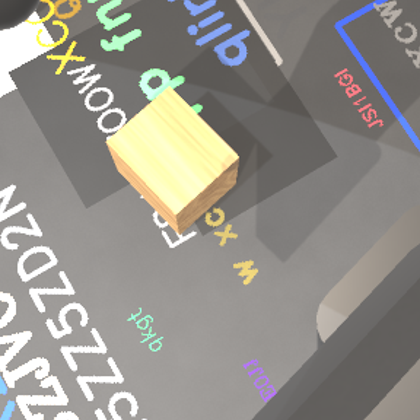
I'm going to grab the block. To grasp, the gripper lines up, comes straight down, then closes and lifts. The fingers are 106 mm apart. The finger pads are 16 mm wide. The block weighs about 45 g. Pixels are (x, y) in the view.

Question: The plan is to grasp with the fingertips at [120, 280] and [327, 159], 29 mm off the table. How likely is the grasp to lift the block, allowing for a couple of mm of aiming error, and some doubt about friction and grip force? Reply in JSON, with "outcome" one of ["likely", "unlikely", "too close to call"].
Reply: {"outcome": "unlikely"}
